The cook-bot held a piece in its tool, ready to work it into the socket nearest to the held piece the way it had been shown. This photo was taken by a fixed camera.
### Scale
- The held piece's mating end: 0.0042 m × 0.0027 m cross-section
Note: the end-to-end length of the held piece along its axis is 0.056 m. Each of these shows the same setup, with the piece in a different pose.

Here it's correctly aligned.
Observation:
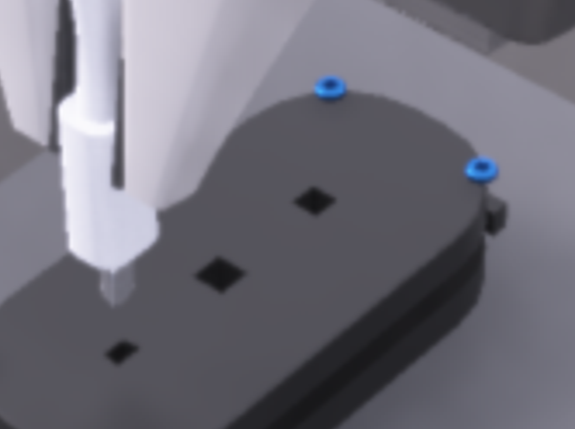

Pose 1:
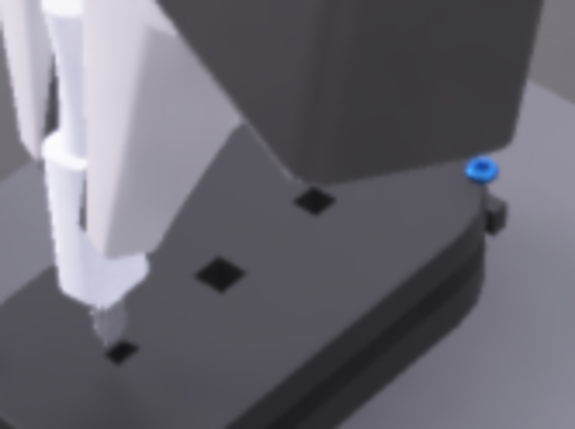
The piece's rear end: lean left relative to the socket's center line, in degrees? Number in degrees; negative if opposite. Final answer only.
2

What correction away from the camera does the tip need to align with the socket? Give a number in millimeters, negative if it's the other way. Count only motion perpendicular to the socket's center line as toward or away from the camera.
1

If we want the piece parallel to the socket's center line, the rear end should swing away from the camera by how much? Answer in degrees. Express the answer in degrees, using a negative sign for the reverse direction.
-2
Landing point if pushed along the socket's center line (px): [112, 358]
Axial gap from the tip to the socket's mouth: 4 mm

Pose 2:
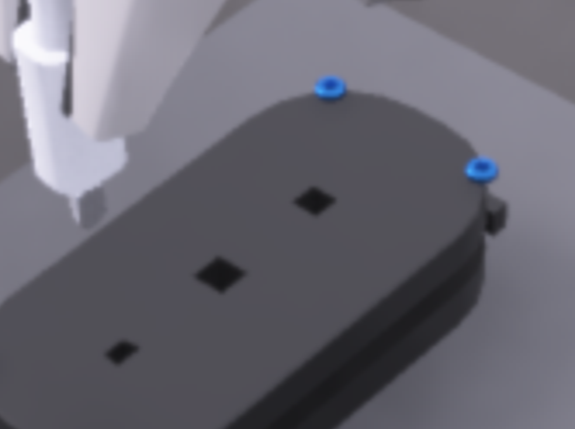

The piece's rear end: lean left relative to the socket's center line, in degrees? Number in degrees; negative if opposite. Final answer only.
3

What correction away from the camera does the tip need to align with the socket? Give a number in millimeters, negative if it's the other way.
-3

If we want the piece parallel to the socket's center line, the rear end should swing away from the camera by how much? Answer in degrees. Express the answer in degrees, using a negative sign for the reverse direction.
3
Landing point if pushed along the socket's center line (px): [99, 339]
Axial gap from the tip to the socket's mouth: 21 mm

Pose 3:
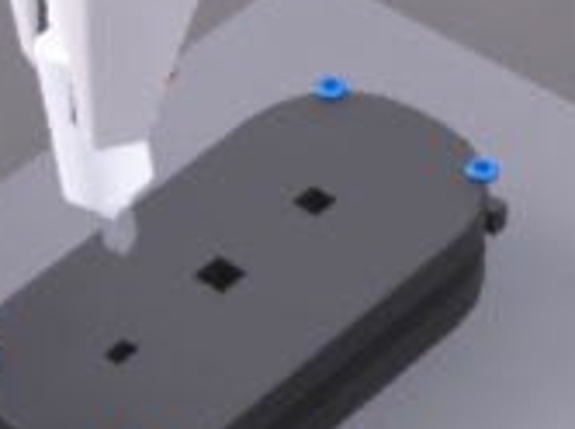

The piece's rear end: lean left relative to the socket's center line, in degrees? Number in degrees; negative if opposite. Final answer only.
6

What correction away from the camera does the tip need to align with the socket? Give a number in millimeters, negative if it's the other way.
0

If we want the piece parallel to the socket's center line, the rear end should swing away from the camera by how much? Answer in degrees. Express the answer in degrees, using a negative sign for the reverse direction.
-6
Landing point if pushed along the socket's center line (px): [128, 348]
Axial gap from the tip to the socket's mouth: 17 mm

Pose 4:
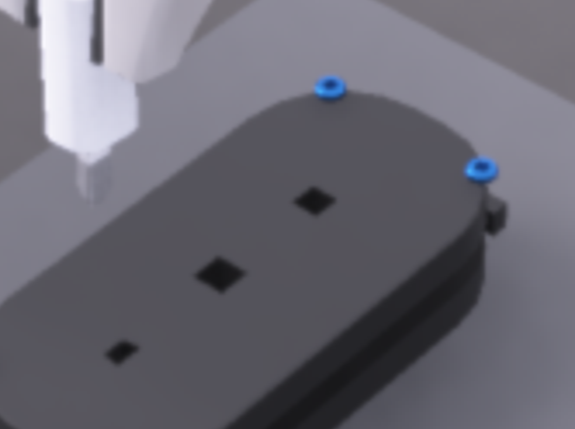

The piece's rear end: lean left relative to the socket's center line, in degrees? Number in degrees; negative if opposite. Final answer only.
-1

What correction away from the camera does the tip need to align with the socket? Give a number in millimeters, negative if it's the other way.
-2

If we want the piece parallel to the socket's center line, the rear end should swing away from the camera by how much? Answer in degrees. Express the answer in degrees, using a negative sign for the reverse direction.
-8
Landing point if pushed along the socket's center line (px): [105, 342]
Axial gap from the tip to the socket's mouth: 25 mm

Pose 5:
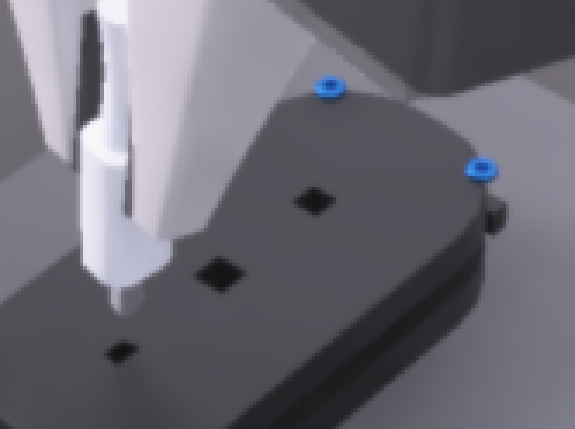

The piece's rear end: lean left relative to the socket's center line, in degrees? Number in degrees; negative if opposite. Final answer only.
-3

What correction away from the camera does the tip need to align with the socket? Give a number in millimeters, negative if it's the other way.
-3

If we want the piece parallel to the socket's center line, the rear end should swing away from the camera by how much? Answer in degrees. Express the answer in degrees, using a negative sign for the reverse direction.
5
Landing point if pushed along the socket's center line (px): [128, 337]
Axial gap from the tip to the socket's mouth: 4 mm

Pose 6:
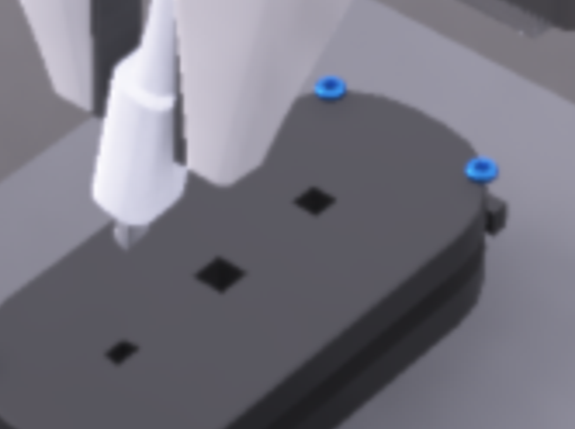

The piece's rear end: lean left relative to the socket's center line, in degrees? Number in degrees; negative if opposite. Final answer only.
-9

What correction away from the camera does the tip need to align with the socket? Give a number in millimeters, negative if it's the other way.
2

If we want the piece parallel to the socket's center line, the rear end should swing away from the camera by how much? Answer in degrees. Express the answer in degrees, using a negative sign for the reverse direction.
10
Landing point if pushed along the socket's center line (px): [135, 362]
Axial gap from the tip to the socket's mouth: 21 mm

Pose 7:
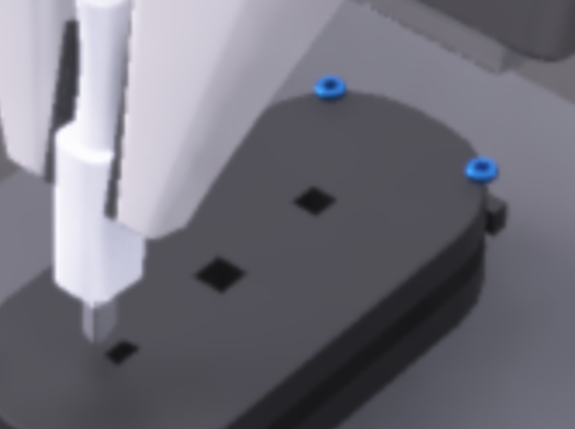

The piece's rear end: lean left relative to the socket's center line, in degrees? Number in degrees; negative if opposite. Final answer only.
-4

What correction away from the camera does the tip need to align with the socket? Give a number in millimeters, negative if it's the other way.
-1

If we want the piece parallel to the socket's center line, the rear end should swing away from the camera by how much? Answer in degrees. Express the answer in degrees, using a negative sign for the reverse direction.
-4
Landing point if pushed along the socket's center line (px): [98, 348]
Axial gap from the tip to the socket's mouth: 2 mm
